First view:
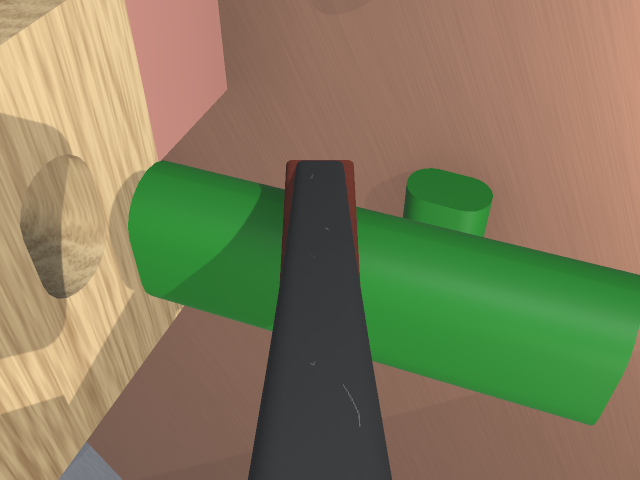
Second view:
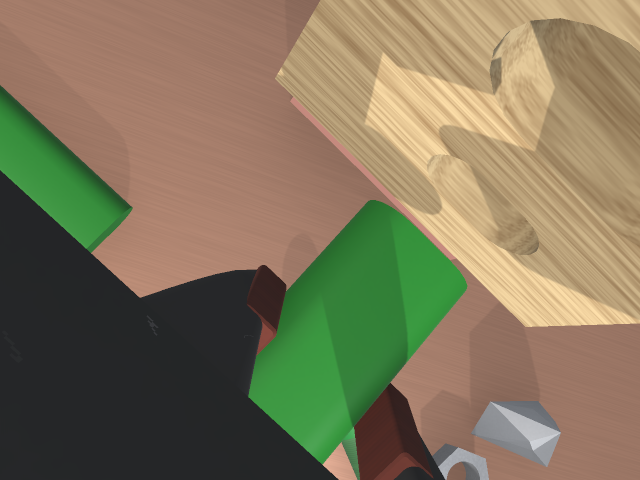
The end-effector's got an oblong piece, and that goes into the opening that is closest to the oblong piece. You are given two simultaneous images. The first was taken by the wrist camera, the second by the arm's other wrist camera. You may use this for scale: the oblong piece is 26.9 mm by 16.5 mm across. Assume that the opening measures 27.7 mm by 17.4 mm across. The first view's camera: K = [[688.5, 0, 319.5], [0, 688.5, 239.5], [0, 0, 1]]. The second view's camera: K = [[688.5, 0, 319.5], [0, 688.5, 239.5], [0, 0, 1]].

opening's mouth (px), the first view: (67, 229)
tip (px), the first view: (160, 230)
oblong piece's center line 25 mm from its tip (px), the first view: (294, 266)
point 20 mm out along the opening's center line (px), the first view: (169, 263)
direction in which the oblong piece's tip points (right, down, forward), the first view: [-0.94, -0.24, 0.24]
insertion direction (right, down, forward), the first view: [-0.92, -0.28, 0.27]
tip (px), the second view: (415, 246)
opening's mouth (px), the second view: (481, 206)
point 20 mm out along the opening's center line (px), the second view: (420, 279)
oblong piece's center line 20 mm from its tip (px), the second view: (352, 320)
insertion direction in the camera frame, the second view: [0.64, -0.71, 0.29]
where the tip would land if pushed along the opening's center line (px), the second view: (452, 203)
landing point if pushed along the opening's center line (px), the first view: (100, 211)

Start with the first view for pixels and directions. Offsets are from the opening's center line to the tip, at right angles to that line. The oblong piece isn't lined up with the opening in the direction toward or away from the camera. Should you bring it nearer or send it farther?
Nearer

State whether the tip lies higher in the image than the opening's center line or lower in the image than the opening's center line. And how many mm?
4.7 mm higher

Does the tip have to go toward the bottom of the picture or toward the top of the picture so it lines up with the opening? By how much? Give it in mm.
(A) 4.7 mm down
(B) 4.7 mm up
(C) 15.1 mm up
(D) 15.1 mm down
A

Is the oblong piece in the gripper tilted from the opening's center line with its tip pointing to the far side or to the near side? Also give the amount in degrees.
2 deg to the near side

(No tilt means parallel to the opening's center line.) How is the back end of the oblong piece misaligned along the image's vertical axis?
Tilted up
